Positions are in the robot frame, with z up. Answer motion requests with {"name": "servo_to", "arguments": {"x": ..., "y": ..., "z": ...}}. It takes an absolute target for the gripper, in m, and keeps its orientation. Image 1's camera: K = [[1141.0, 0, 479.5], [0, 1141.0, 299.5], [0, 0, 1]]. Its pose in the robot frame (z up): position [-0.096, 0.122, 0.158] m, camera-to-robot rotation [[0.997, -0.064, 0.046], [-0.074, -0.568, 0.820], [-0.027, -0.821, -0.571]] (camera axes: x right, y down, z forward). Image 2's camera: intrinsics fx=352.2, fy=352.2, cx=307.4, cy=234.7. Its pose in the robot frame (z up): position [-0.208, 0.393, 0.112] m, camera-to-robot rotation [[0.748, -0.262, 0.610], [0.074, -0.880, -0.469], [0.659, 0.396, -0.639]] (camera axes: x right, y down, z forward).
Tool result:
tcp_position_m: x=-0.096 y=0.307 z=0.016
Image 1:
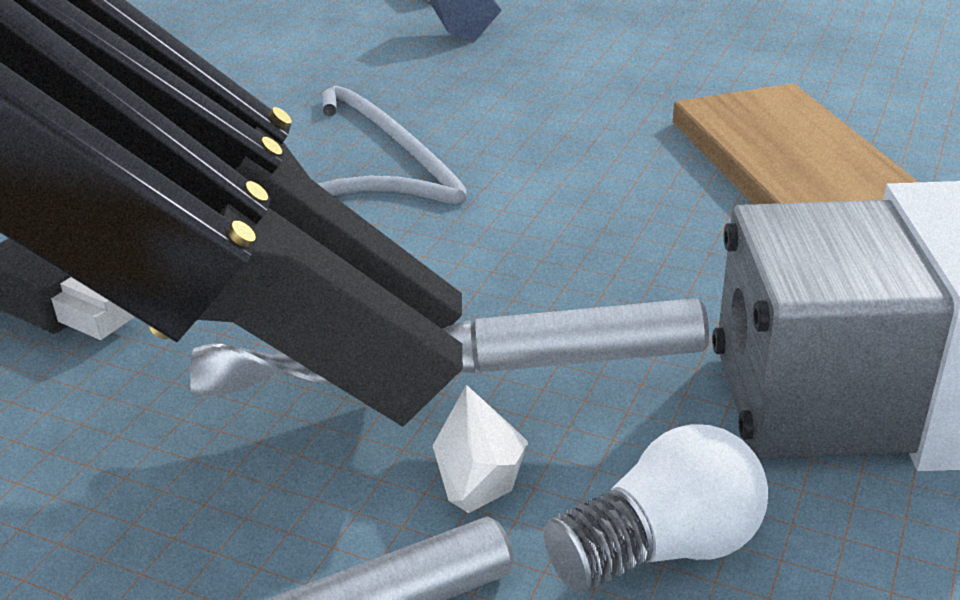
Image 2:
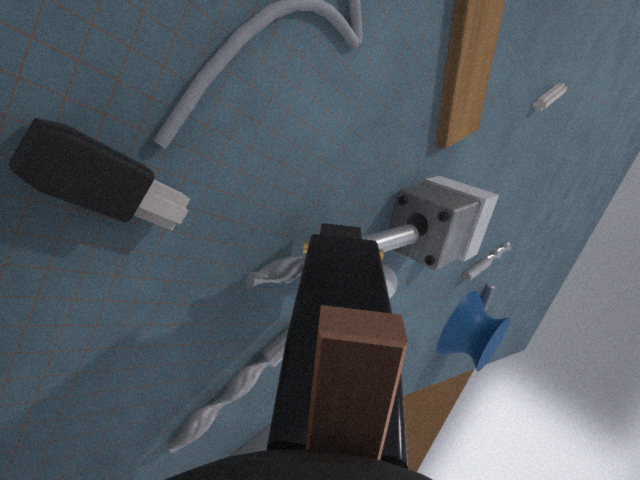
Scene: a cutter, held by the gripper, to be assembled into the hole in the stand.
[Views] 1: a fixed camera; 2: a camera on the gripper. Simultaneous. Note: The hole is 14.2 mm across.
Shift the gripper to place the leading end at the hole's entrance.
{"name": "servo_to", "arguments": {"x": -0.088, "y": 0.310, "z": 0.014}}

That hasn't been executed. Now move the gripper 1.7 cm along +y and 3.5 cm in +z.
{"name": "servo_to", "arguments": {"x": -0.096, "y": 0.324, "z": 0.051}}
